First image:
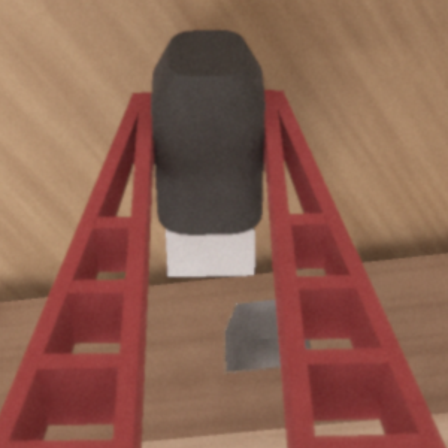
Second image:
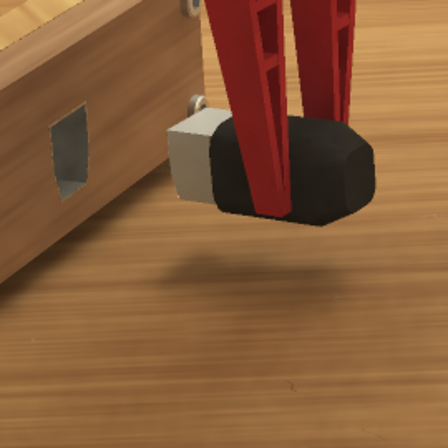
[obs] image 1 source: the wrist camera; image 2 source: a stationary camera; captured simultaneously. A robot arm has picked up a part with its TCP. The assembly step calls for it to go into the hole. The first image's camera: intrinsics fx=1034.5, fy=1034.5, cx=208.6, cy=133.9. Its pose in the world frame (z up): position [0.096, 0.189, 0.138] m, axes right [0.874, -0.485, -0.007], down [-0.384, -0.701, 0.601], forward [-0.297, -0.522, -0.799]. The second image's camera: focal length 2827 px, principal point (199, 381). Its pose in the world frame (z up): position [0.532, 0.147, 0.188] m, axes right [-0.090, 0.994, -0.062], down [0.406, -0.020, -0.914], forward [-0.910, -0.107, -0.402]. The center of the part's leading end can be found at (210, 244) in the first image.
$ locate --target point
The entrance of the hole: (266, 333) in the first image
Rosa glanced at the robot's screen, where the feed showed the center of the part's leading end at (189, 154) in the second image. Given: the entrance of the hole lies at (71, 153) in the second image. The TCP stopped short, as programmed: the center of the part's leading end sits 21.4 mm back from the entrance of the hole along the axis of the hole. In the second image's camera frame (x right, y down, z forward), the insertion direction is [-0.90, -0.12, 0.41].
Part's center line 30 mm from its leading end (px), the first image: (207, 91)
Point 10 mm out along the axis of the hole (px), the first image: (258, 292)
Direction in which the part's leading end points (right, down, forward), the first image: [0.01, 0.79, 0.62]
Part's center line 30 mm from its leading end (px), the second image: (328, 173)
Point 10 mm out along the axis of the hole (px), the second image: (119, 158)
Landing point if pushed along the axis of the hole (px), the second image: (86, 145)
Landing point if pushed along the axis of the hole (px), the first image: (230, 335)

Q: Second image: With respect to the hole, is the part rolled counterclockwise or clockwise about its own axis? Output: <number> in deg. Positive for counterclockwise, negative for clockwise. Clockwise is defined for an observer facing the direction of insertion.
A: 1

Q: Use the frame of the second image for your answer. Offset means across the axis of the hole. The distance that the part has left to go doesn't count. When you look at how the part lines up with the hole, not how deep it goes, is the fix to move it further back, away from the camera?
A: No

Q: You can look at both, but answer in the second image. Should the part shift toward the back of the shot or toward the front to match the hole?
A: Toward the front

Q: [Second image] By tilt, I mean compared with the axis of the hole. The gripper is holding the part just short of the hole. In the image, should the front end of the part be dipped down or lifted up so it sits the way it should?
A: down

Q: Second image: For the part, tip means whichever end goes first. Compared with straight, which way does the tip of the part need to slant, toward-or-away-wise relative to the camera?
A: Toward the camera

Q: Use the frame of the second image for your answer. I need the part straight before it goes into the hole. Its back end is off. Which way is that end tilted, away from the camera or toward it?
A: Toward the camera.
